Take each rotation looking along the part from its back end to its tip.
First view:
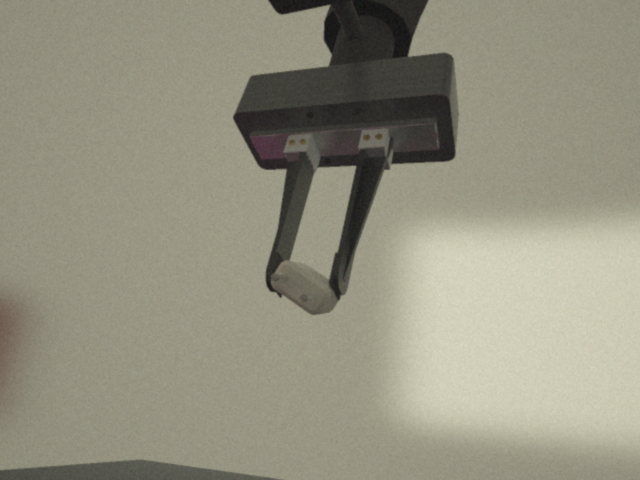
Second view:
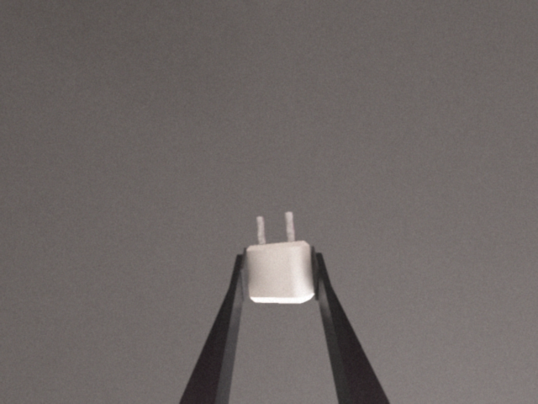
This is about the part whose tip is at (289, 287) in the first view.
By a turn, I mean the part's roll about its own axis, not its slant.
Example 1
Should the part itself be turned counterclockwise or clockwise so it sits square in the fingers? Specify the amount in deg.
31.1° clockwise

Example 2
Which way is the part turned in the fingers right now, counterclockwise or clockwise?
counterclockwise
